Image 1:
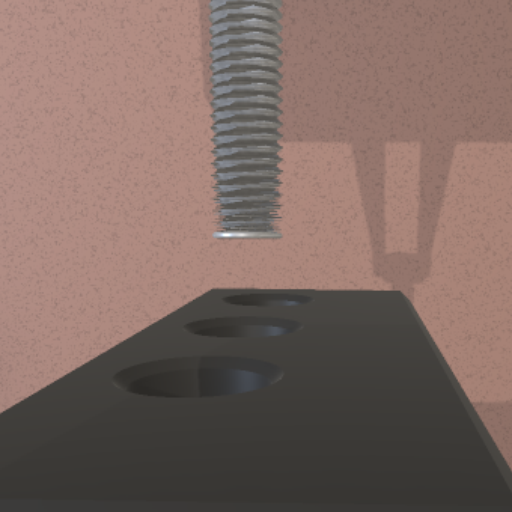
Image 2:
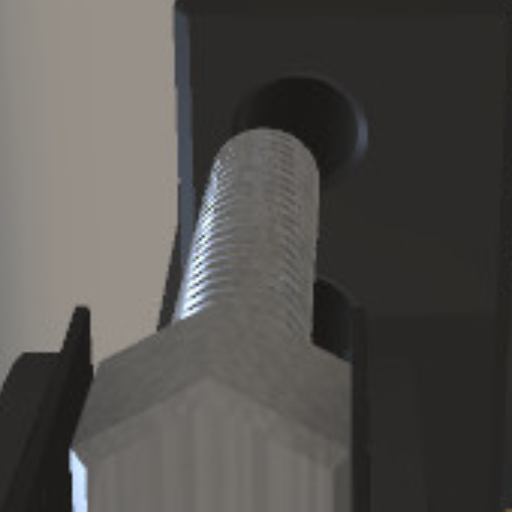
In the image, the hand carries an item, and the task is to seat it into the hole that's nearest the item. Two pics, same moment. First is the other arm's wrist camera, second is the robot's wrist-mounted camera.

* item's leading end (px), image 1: [247, 238]
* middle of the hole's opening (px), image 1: [268, 299]
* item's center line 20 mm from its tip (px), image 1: [246, 90]
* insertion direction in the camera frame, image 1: [-0.01, 0.99, 0.15]
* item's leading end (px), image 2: [265, 177]
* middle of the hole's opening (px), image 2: [299, 134]
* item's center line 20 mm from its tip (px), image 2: [247, 291]
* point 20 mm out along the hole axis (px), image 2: [291, 245]
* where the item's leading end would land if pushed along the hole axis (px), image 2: [270, 134]
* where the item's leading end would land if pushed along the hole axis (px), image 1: [248, 299]

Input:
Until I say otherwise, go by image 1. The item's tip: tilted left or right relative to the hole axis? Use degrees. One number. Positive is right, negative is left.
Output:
0.0

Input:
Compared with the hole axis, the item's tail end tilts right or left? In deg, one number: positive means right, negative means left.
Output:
0.0

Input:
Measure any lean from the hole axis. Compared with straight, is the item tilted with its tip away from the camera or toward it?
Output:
It's tilted with its tip toward the camera.

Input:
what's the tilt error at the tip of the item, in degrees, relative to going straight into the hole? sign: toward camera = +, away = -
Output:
+3.4°

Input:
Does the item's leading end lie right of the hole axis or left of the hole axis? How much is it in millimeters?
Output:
2.7 mm left
